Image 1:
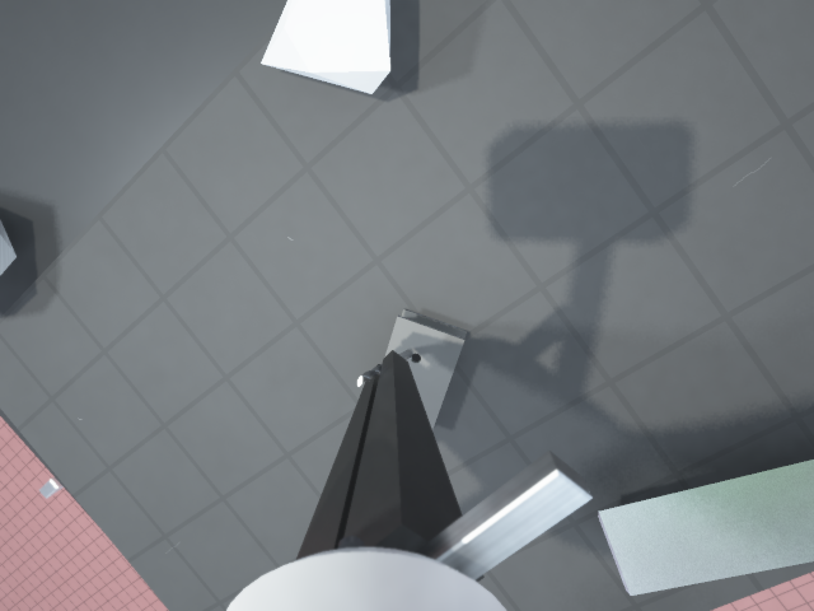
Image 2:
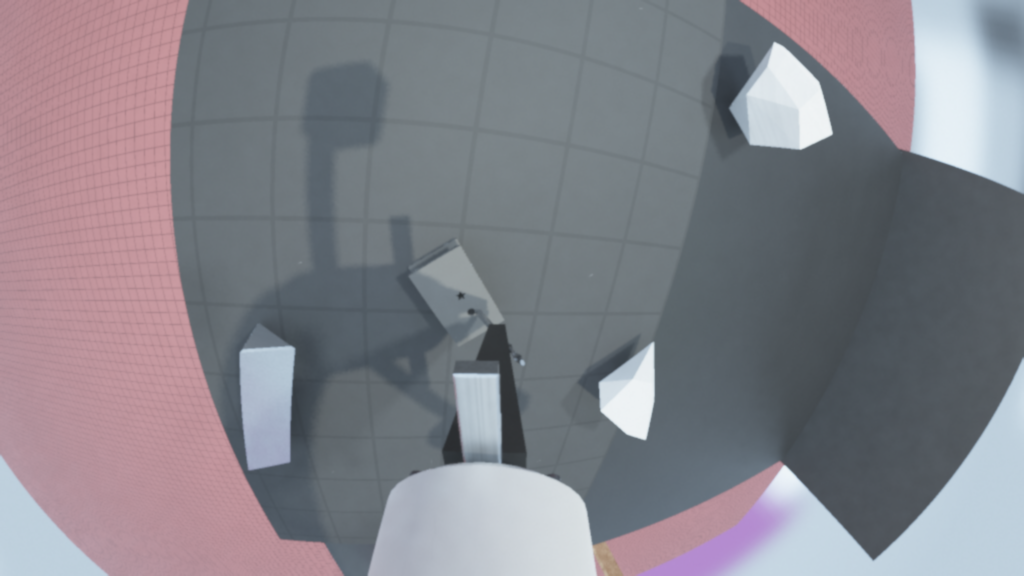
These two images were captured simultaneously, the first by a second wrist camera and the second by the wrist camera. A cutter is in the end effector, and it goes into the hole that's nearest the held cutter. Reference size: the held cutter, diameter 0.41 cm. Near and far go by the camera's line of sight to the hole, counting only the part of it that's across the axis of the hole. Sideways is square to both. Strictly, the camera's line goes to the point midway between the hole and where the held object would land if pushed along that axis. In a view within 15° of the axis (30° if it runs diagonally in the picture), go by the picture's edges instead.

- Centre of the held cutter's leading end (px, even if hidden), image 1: (408, 353)
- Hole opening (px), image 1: (415, 358)
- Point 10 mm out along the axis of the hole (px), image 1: (411, 365)
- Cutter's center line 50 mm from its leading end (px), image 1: (366, 377)
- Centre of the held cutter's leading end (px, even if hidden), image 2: (478, 312)
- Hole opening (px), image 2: (471, 312)
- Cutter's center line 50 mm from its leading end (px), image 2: (516, 355)
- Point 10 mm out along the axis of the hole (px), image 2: (474, 319)
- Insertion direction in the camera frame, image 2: [-0.27, -0.40, 0.87]
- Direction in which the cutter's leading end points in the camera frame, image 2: [-0.45, -0.39, 0.81]
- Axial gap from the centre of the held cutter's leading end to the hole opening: 1.5 mm
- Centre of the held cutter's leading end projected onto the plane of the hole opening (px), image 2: (478, 310)
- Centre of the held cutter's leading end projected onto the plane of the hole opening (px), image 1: (409, 352)
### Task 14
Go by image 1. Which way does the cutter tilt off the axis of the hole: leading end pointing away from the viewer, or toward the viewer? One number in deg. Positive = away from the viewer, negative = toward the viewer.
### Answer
4
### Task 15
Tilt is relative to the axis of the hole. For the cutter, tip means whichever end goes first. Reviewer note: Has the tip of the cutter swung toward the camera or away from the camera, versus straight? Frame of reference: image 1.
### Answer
The tip has swung 4° away from the camera.
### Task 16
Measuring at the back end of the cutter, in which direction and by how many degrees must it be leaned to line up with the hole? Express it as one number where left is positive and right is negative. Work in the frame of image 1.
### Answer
-10°
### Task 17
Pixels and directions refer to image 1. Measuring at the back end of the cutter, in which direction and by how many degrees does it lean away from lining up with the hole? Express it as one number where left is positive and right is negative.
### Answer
+10°
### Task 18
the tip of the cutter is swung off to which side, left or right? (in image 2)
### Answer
left
